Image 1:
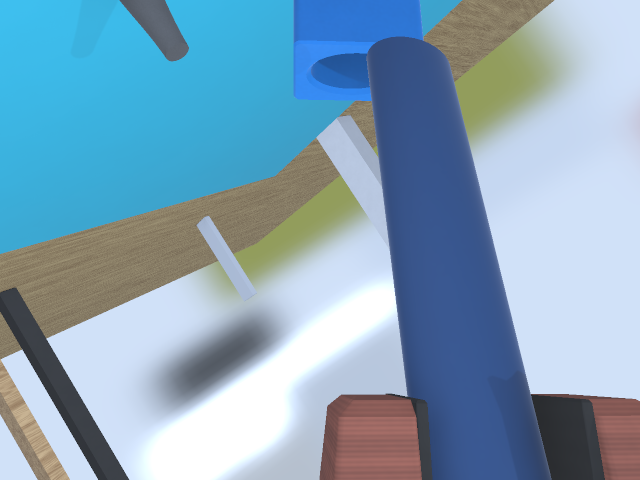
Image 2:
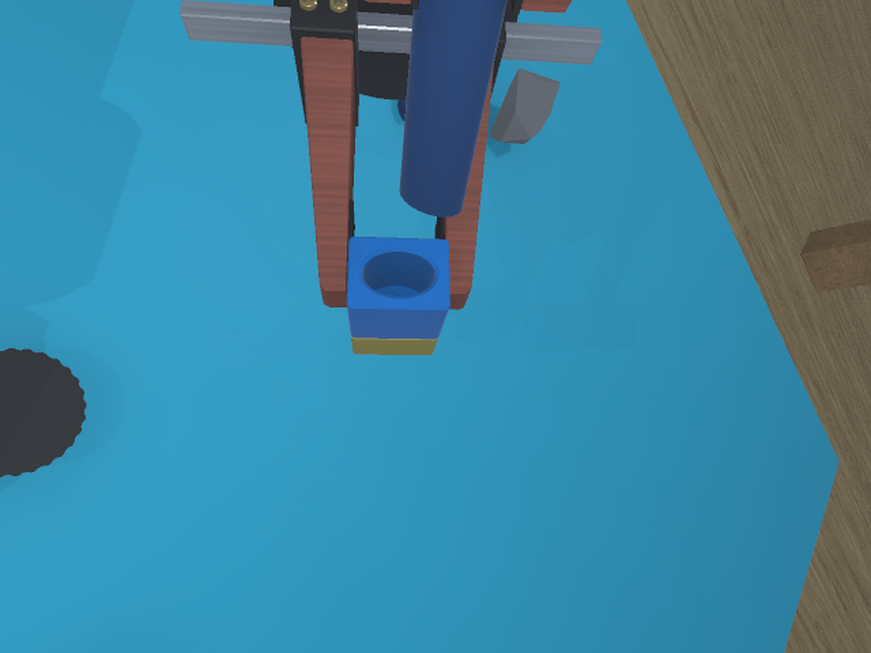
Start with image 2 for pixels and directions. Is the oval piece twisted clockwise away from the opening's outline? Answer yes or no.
Yes
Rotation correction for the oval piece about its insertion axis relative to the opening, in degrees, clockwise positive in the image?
-25
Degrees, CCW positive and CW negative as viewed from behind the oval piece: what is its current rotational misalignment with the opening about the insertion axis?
-25°
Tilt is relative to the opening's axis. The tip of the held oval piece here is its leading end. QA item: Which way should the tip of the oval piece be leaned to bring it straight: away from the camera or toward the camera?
The tip should be leaned 12° away from the camera.
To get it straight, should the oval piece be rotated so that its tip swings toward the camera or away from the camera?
Away from the camera
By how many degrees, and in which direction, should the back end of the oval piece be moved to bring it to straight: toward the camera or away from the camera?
12°, toward the camera
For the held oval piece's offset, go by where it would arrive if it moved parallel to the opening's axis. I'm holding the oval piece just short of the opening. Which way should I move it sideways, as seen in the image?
Left.
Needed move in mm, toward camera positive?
14.8 mm
